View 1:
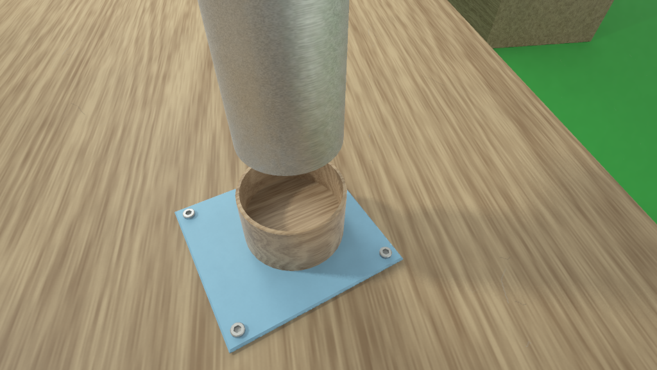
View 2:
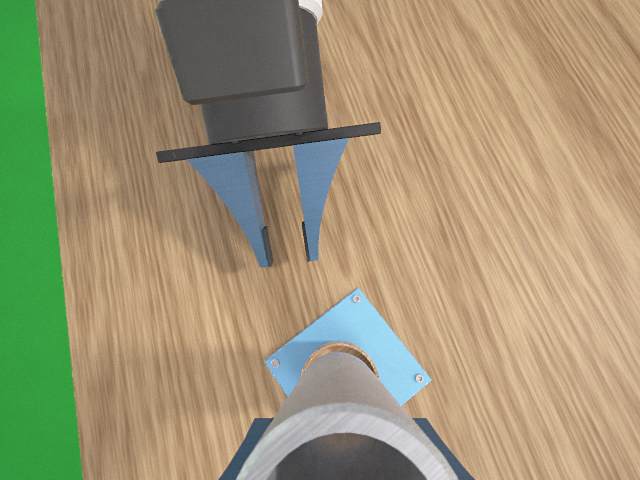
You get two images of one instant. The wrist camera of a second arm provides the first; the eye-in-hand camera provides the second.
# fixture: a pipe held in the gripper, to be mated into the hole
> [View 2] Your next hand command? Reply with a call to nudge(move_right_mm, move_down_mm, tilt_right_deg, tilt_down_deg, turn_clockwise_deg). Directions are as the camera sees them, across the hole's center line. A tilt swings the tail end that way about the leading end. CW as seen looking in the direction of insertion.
nudge(0.4, 0.2, -1, 0, 0)
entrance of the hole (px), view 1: x=291, y=188
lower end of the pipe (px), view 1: x=289, y=136
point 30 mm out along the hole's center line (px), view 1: x=287, y=129
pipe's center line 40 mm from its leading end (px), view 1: x=277, y=19
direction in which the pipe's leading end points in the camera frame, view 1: [0.00, 0.67, 0.74]
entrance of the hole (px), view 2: x=339, y=384
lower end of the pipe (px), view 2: x=338, y=393
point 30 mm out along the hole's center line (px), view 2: x=339, y=395
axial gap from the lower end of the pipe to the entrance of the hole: 27 mm
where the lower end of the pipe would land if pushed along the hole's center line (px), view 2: x=338, y=384
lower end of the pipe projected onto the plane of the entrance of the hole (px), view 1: x=292, y=188
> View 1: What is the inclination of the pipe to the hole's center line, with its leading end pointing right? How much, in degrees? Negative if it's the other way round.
1
